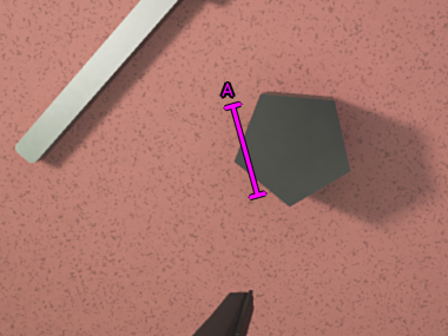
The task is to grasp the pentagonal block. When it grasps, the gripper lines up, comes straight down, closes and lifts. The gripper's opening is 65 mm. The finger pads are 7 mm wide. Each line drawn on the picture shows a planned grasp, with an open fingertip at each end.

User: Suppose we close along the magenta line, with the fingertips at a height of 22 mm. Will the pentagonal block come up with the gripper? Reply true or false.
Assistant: false
